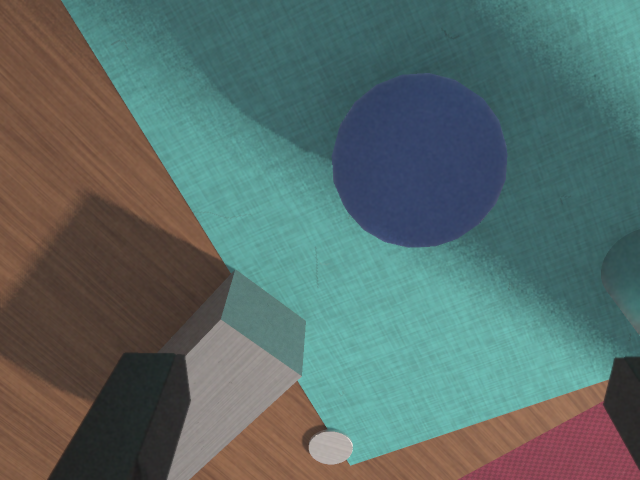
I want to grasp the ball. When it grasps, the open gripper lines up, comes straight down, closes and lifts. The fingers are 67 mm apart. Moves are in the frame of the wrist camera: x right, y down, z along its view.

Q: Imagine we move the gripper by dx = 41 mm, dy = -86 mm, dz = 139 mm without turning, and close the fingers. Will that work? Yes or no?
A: No

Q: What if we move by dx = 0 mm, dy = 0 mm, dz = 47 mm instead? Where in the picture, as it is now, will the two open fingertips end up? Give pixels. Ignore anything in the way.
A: [230, 333] and [515, 335]

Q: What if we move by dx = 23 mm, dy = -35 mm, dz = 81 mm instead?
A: [325, 195] and [558, 196]

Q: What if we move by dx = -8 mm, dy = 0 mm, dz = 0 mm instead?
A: [141, 377] and [560, 380]
